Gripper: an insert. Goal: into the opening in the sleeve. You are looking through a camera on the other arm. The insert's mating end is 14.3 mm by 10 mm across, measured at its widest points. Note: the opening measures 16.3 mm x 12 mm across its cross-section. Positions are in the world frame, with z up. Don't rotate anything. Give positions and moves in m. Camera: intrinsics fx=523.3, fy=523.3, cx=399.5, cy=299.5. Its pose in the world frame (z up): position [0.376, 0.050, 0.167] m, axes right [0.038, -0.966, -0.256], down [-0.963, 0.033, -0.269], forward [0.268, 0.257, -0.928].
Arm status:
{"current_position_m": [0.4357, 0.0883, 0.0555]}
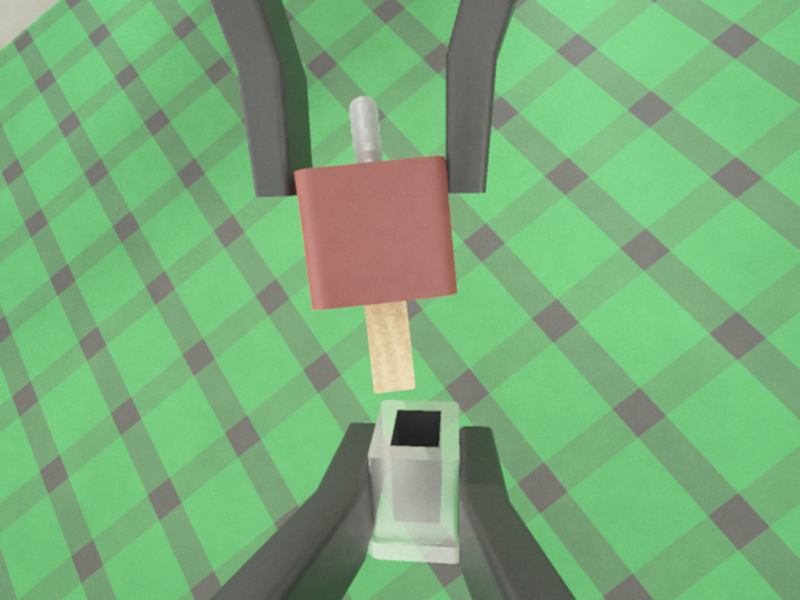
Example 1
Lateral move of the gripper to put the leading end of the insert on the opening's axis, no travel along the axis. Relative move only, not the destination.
[-0.0023, -0.0065, 0.0022]
